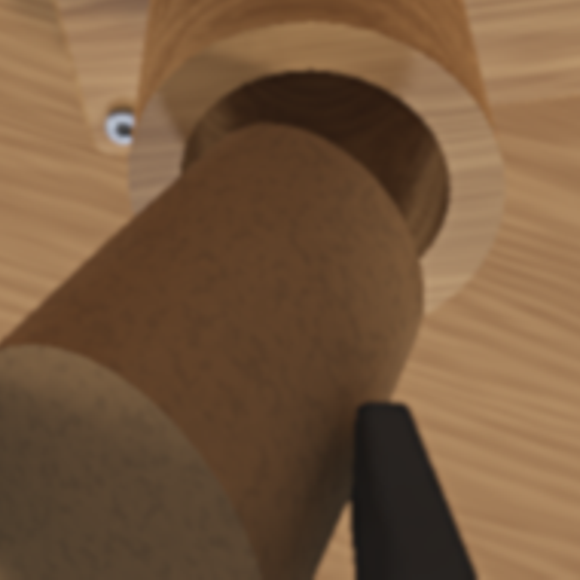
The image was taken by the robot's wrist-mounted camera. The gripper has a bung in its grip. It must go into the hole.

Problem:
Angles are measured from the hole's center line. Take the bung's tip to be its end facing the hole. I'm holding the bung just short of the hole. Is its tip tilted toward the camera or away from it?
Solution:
Away from the camera.
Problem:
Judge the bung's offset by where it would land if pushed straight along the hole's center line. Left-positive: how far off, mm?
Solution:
1 mm
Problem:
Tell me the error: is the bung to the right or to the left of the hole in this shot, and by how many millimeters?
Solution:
To the left, 1 millimeter
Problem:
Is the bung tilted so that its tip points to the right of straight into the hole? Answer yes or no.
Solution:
yes
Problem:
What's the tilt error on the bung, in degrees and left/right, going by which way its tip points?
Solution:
26° right
